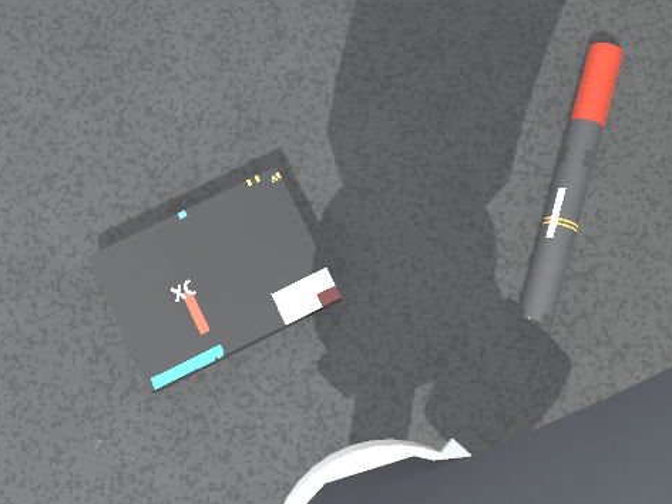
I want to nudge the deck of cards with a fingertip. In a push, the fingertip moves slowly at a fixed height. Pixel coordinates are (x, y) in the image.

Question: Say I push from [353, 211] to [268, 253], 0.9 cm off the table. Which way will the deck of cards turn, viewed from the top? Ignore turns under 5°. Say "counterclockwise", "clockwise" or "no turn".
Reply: no turn
